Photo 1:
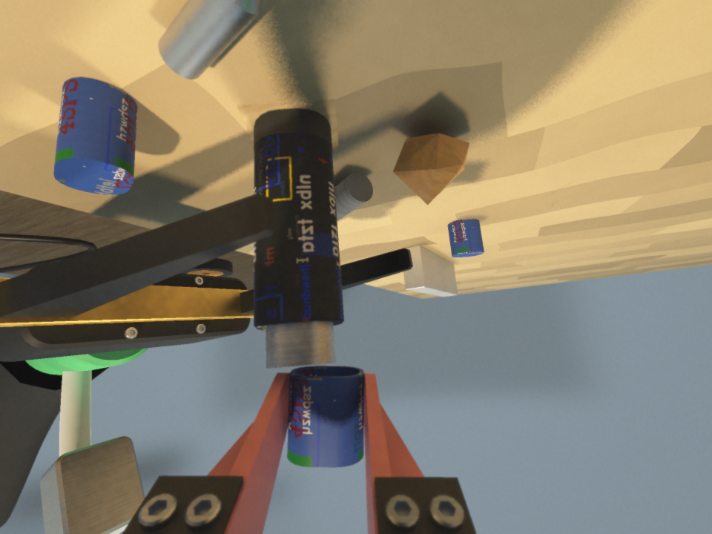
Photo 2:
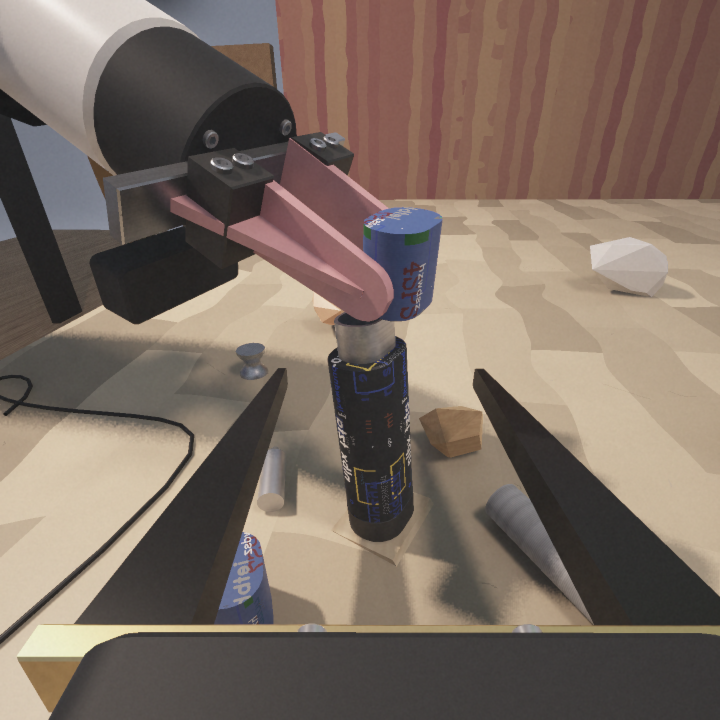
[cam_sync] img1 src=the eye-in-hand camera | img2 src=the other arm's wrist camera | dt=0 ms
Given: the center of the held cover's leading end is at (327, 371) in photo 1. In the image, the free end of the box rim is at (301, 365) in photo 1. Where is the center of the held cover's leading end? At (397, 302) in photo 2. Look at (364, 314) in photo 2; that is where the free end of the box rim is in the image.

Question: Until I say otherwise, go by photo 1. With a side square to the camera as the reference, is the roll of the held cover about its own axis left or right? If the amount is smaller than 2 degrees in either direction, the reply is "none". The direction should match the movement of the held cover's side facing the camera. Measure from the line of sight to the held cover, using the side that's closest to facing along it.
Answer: left
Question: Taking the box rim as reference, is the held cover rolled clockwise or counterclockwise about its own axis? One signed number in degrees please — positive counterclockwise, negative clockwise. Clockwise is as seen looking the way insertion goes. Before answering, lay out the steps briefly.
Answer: Across its leading end, its midline runs from (290, 370) to (364, 371)
Matched to the box rim, that would run from (290, 370) to (364, 371)
So it's rolled about 0°
So: 0
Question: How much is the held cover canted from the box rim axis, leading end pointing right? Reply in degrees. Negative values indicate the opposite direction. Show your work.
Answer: Leading end at (327, 371)
20 mm back along its center line: (326, 431)
If it were straight, that would be at (330, 433)
The difference has a component of 4.2 px left
At about 2.99 px/mm, that's 4.2 / 2.99 = 1.4 mm
Its rear end leans asin(1.4 / 20) = 4° that way, so its leading end points right
So: 4
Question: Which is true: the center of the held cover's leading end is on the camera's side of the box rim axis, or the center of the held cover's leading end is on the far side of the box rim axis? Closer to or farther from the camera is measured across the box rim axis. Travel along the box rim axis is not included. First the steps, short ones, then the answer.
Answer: Photo 1: leading end at (327, 371), box rim at (301, 365)
Photo 2: leading end at (397, 302), box rim at (364, 314)
Let g be the gap along the axis, d the offset away from photo 1's camera, and s the offset to the right in photo 1
s ≈ 8.5 mm
In photo 1 it looks 2.6 mm out along the axis: 1.0 g = 2.6
In photo 2 it looks 11.3 mm across the axis (right is positive): 0.76 d + 0.64 s = 11.3
Solving: g = 2.6 mm, d = 7.7 mm
So: far side
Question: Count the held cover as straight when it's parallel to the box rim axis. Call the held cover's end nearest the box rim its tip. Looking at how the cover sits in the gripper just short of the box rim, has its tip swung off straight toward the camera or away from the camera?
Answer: Its tip has swung 10° toward the camera.
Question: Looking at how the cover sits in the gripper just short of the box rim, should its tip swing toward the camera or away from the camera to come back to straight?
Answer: Its tip should swing 10° away from the camera.
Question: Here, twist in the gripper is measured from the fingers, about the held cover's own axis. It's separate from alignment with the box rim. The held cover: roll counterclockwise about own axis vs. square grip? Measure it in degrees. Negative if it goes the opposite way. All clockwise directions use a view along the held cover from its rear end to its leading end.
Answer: 0
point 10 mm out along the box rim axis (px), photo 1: (302, 398)
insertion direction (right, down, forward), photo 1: [-0.08, -0.96, 0.28]
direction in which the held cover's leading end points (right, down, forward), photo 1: [0.01, -0.99, 0.11]
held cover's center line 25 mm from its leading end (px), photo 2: (403, 226)
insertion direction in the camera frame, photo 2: [0.09, 0.89, 0.44]
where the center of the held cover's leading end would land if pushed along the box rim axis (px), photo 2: (398, 309)
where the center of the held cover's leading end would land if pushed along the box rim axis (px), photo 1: (327, 363)
